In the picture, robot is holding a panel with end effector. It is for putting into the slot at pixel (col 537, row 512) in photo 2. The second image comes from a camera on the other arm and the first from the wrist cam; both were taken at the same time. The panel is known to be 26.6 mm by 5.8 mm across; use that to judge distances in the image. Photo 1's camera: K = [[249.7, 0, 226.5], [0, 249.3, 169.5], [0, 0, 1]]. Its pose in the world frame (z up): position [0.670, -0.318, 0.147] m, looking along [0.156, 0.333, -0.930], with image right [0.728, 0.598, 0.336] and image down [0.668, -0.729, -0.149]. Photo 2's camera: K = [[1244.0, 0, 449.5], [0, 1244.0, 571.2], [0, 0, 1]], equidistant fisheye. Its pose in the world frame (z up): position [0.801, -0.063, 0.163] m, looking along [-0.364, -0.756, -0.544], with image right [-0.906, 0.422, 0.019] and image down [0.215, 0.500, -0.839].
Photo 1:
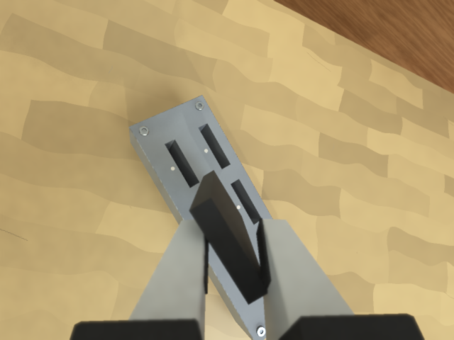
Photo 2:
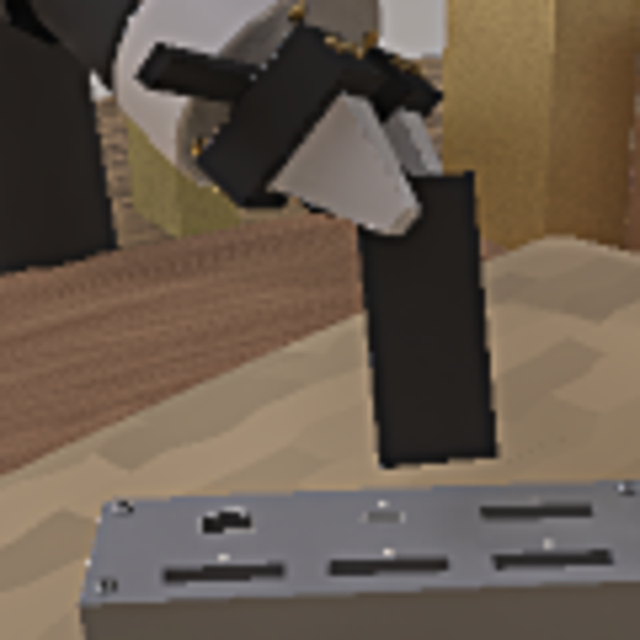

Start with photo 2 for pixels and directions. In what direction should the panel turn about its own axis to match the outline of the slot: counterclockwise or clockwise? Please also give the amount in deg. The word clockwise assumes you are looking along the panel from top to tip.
2° clockwise
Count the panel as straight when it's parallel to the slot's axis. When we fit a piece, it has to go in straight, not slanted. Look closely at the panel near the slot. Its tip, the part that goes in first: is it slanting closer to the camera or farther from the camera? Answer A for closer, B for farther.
A
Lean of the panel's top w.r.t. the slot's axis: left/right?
Left
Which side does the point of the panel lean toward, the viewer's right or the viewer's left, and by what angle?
The viewer's right, 7°
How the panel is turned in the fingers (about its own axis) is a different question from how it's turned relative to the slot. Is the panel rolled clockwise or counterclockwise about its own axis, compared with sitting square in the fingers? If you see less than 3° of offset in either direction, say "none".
Counterclockwise
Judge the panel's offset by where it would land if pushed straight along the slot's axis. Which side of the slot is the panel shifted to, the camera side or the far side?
The camera side, 8.8 mm.
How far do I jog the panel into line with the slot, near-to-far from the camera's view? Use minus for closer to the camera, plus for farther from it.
+8.8 mm
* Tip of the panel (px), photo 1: x=222, y=196
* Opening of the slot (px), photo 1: x=182, y=163
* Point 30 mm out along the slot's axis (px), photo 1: x=194, y=151
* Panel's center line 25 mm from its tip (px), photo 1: x=224, y=209
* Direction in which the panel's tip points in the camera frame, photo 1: [-0.04, -0.10, 0.99]
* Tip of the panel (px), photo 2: x=438, y=462
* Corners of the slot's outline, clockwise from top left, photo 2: x=479, y=507, x=590, y=503, x=595, y=516, x=482, y=520
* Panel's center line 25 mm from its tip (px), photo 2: x=428, y=351
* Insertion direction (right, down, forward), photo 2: [-0.02, 0.84, 0.54]
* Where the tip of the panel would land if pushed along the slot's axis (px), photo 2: x=437, y=527
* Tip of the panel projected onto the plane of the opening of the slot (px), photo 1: x=212, y=197
